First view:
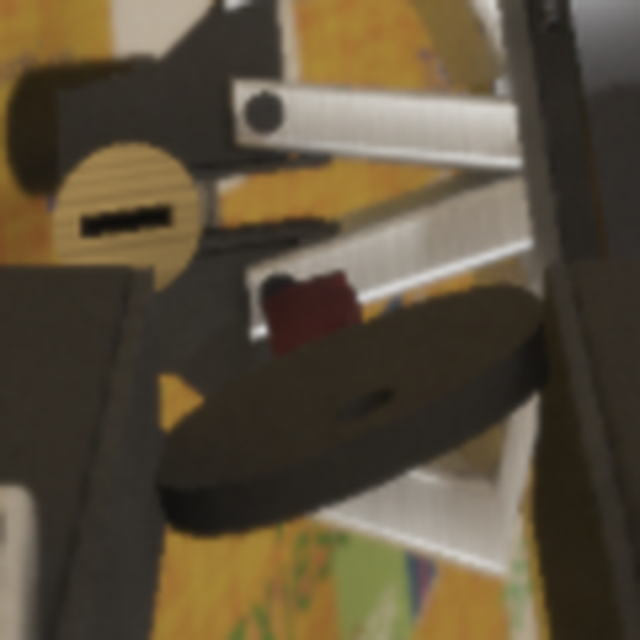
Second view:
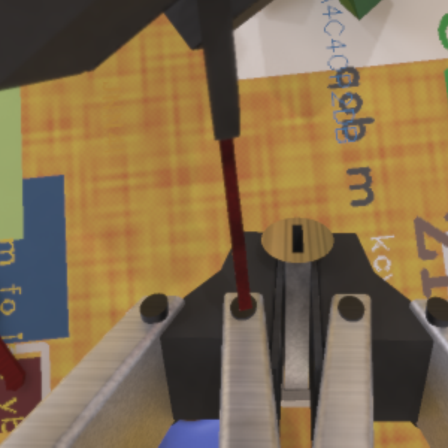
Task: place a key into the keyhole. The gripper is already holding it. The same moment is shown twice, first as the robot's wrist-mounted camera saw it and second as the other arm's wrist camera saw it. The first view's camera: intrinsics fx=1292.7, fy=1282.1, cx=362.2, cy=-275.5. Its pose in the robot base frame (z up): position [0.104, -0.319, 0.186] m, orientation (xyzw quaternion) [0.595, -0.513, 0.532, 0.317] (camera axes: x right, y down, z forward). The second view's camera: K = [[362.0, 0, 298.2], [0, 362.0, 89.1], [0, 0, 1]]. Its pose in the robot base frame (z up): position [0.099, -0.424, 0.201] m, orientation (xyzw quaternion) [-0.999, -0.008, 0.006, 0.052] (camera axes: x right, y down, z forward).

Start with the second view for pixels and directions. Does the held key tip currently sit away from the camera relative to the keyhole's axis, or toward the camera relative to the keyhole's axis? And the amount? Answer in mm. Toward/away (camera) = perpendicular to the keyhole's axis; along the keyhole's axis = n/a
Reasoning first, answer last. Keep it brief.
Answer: Leading end at (244, 301), keyhole at (297, 238)
Gap along the axis ≈ 0.3 mm
Pushed straight in, it lands at (244, 303)
Its miss has a component of 62.6 px toward the camera
Scale that way ≈ 3.82 px/mm
Offset = 62.6 / 3.82 = 16.4 mm
So: 16.4 mm toward

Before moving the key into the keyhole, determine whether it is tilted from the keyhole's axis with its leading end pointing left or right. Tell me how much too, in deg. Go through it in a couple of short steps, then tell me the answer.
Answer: Leading end at (244, 301)
30 mm back along its center line: (224, 127)
If it were straight, that would be at (239, 122)
The difference has a component of 14.0 px left
At about 7.29 px/mm, that's 14.0 / 7.29 = 1.9 mm
Its rear end leans asin(1.9 / 30) = 4° that way, so its leading end points right
So: 4° right

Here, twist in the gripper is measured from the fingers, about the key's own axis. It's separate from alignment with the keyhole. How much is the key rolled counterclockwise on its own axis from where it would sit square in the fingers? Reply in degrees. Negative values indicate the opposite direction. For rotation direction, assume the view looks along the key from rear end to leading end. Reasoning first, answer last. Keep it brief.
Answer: Across its leading end, its midline runs from (238, 303) to (250, 300)
Square in the fingers, that would run from (238, 301) to (250, 302)
So it's rolled about 21° counterclockwise
So: 21

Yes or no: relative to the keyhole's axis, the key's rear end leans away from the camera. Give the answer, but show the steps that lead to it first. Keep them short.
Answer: If it were straight, the key would be seen about 47° from end-on
It's seen about 44° from end-on
Its rear end leans 47 - 44 = 3° toward the camera, so its leading end points away from the camera
So: No

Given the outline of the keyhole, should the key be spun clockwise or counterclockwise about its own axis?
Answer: Clockwise

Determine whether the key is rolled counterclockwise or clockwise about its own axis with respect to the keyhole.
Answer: Counterclockwise

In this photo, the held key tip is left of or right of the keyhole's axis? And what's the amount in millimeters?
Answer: 9.6 mm left

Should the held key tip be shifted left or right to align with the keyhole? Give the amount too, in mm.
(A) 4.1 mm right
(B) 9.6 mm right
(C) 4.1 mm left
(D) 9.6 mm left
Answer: B
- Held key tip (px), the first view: (303, 290)
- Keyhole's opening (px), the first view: (127, 220)
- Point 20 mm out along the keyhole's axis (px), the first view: (99, 233)
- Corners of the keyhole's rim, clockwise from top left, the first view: (80, 215), (172, 202), (174, 226), (81, 239)
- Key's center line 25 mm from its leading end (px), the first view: (328, 340)
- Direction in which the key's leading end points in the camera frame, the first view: [-0.12, 0.26, 0.96]
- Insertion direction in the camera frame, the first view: [-0.05, 0.31, 0.95]
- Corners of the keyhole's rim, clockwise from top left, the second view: (291, 224), (302, 224), (304, 253), (292, 253)
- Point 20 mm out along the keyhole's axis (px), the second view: (298, 146)
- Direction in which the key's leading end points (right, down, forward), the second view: [0.05, 0.96, 0.29]
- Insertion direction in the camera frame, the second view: [-0.01, 0.97, 0.22]
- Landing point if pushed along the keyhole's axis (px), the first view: (303, 290)
